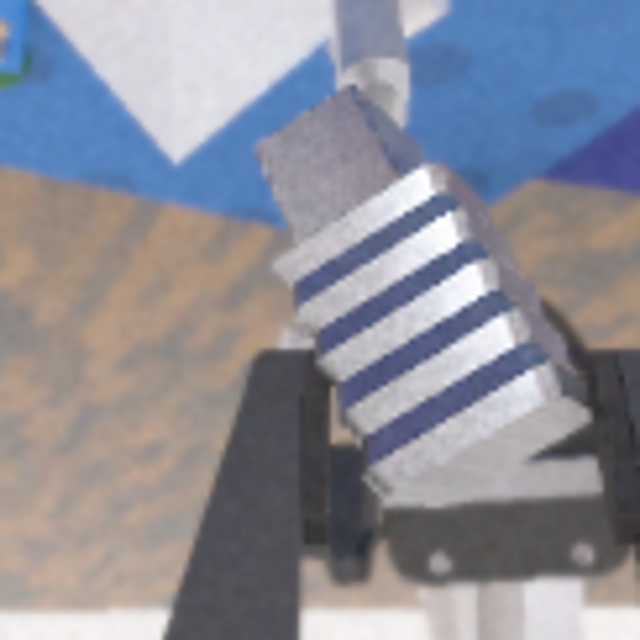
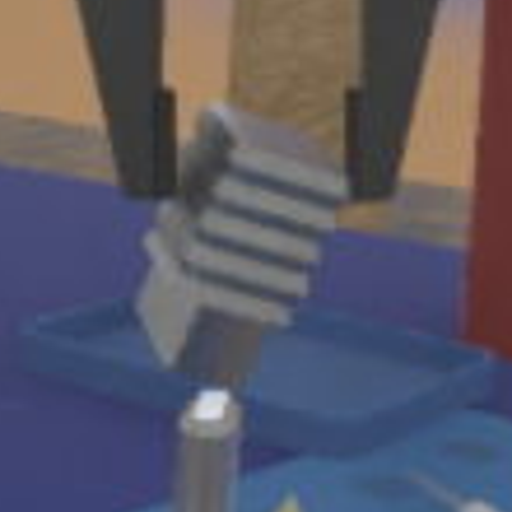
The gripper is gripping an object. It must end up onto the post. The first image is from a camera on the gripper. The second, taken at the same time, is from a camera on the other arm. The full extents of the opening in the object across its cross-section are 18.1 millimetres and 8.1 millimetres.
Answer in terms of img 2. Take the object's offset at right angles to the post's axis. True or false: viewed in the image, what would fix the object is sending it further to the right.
True
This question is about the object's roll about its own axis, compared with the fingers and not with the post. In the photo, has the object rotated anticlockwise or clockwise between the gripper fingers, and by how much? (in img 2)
It has rotated 24° anticlockwise between the fingers.
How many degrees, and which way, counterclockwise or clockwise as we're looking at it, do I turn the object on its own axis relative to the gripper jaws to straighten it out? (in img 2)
24 degrees clockwise
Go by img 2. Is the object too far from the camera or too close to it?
Too far from the camera, by 5.7 mm.
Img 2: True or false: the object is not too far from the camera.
False
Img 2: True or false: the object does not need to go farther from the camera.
True
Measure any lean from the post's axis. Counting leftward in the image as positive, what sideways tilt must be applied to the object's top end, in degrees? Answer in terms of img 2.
19°
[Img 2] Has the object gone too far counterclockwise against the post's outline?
Yes
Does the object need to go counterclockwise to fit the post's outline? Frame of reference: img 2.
No
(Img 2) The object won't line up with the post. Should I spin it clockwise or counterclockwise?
Spin it 25° clockwise.
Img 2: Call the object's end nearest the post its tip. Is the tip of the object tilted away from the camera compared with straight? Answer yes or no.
yes
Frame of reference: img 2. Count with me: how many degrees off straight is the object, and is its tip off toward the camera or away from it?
5 degrees, away from the camera.
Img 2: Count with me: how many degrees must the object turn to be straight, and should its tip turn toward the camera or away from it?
5 degrees, toward the camera.
